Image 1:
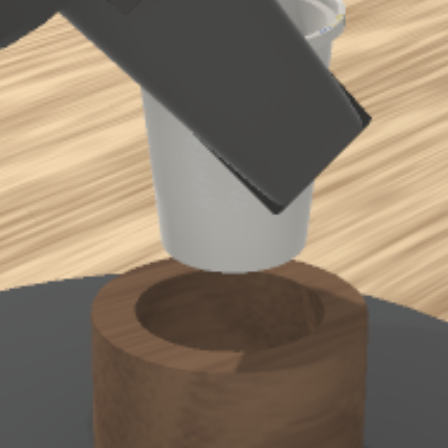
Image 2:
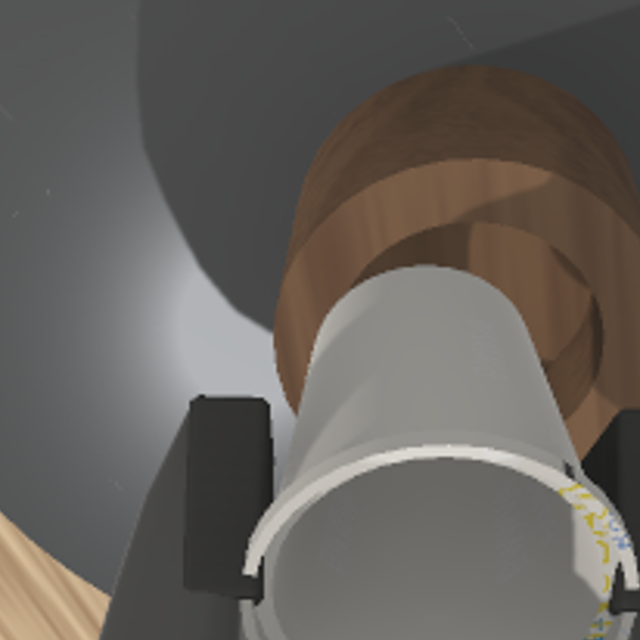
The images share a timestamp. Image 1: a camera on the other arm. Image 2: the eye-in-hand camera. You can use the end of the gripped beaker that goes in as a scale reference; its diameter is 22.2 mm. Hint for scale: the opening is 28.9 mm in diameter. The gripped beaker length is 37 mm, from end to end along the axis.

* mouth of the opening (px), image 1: (229, 308)
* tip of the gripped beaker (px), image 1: (233, 238)
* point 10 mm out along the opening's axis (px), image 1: (230, 248)
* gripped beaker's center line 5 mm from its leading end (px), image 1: (233, 208)
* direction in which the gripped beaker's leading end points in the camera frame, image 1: [0.01, 0.90, 0.44]
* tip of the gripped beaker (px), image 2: (421, 364)
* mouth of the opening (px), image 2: (467, 348)
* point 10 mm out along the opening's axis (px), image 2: (468, 395)
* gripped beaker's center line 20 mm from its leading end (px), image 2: (429, 481)
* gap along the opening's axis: 9.1 mm
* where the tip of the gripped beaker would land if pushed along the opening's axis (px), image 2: (423, 321)
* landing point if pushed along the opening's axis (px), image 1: (233, 292)

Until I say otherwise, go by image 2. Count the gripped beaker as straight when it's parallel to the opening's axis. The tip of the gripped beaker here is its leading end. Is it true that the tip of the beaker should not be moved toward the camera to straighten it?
Yes

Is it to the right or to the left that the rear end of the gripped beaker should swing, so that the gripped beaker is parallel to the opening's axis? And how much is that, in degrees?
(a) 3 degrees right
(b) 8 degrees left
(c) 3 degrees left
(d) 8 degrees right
c

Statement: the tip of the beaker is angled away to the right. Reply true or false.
false

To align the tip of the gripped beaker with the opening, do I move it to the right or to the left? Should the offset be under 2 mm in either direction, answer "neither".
right

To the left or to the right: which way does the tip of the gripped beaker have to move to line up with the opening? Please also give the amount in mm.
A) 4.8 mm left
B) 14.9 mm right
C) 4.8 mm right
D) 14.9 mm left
C

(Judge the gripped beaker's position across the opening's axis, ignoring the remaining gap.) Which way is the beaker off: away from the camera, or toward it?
toward

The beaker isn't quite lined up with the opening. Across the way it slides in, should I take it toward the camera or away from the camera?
away

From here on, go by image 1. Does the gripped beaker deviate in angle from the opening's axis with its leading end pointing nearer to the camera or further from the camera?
further
